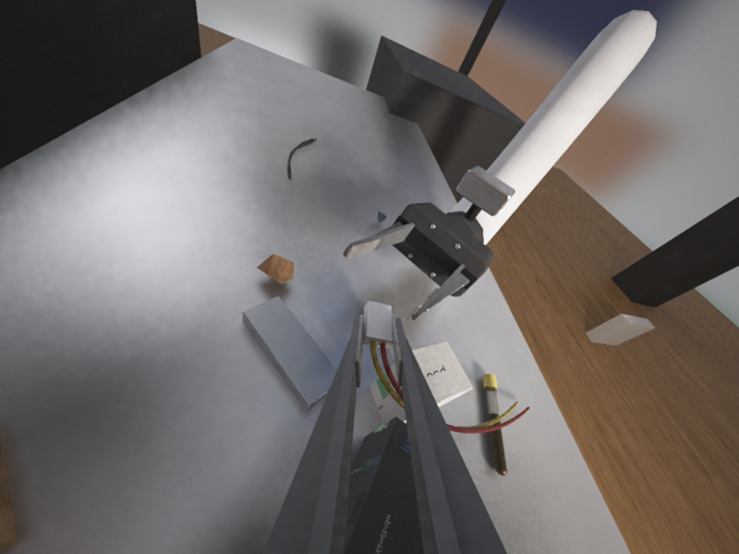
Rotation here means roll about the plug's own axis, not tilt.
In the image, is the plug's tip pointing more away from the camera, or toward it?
away

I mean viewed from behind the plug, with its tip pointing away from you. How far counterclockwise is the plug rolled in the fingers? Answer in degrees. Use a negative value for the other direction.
-22
